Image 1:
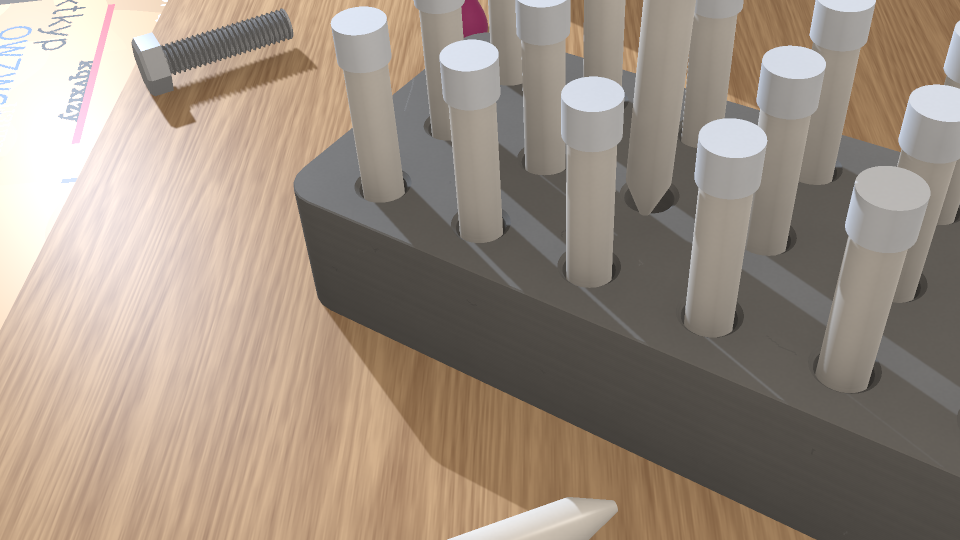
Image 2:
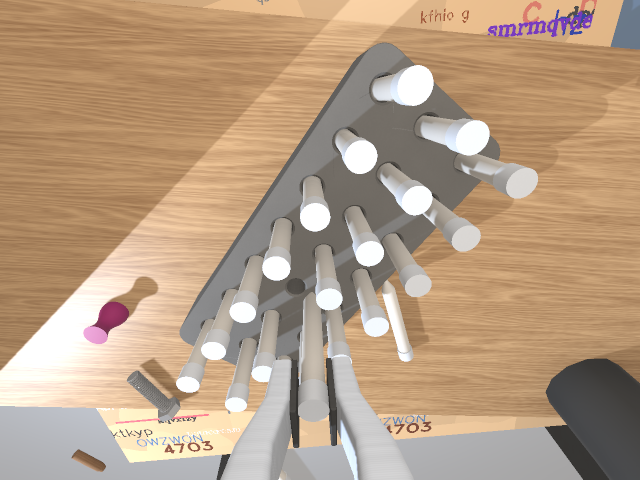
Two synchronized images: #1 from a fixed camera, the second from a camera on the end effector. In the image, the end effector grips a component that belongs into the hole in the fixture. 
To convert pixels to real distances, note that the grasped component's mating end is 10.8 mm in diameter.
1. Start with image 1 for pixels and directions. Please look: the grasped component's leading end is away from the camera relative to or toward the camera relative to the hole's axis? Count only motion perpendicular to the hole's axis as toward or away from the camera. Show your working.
Image 1: tip at [644, 212], hole at [649, 194]
Image 2: tip at [311, 293], hole at [296, 287]
Let g be the gap along the axis, d the offset away from image 1's camera, and s the offset to the right in image 1
s ≈ -0.8 mm
In image 1 it looks -4.4 mm out along the axis: 0.78 g + 0.63 d = -4.4
In image 2 it looks 10.5 mm across the axis (right is positive): -0.99 d + 0.13 s = 10.5
Solving: g = 3.0 mm, d = -10.7 mm
=> Toward
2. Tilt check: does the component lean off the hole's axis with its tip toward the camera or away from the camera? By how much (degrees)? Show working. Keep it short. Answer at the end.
If it were straight, the component would be seen about 50° from end-on
It's seen about 52° from end-on
Its back end leans 52 - 50 = 2° away from the camera, so its tip points toward the camera
=> Toward, 2°
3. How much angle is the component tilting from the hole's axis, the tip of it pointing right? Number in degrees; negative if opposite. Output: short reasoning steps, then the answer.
Tip at [644, 212]
50 mm back along its center line: [666, 27]
If it were straight, that would be at [656, 30]
The difference has a component of 9.3 px right
At about 4.8 px/mm, that's 9.3 / 4.8 = 1.9 mm
Its back end leans asin(1.9 / 50) = 2° that way, so its tip points left
=> -2
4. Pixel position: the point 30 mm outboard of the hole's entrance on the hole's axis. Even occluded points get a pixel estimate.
[656, 93]
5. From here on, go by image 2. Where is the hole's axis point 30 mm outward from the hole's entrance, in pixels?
[295, 317]
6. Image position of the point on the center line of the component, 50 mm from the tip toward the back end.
[312, 347]
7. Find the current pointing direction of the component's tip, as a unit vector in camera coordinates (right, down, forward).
[-0.01, -0.40, 0.92]
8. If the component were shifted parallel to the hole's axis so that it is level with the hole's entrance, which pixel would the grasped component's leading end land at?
[311, 291]
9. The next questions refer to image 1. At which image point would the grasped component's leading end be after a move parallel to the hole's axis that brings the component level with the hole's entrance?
[644, 221]
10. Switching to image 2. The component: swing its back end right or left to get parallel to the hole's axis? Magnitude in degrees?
Right, 1°
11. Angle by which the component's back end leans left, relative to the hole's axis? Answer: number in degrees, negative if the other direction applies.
1
